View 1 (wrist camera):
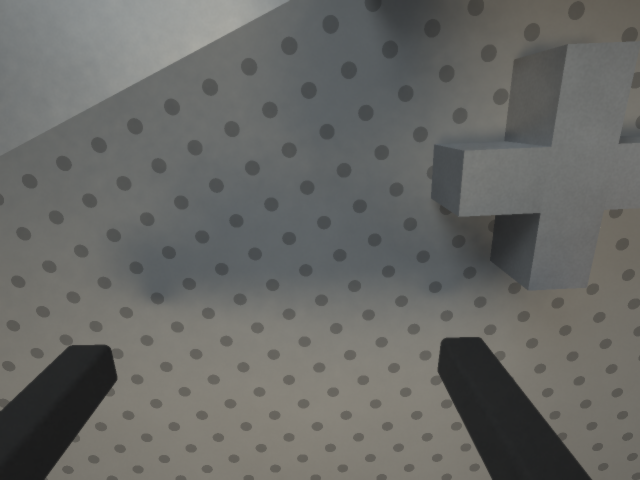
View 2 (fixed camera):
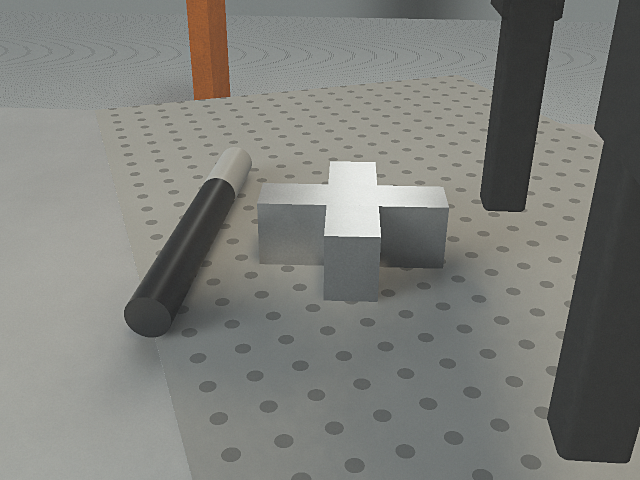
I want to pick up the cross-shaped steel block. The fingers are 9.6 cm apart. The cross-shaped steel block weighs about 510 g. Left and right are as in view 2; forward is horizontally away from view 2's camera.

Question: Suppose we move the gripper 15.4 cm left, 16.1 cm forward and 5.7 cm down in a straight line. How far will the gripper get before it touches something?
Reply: About 6.0 cm
